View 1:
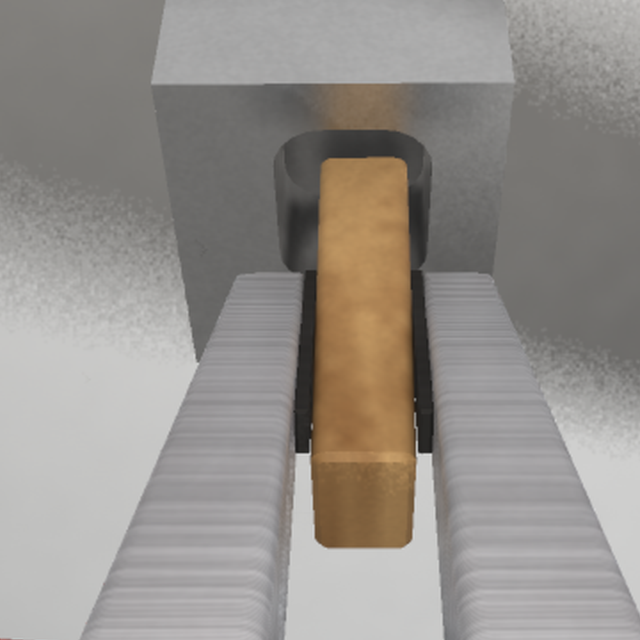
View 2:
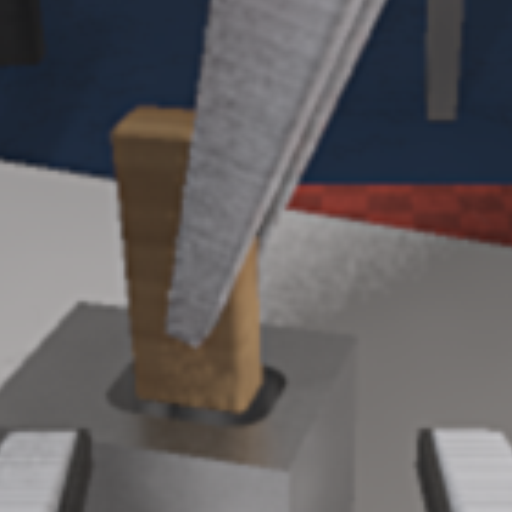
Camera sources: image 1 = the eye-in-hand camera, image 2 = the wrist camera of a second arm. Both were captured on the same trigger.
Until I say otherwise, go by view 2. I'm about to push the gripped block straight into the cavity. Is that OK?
Yes. It's lined up and straight, so push it straight in.
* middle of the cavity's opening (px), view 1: (353, 211)
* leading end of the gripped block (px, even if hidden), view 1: (363, 207)
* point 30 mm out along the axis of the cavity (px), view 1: (351, 448)
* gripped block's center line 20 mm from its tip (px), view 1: (363, 357)
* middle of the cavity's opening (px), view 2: (196, 388)
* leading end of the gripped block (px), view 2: (199, 391)
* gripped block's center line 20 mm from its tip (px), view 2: (190, 252)
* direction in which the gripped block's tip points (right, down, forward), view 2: [0.04, 0.82, 0.57]
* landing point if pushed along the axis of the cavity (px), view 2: (199, 393)
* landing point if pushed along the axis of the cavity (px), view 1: (363, 206)
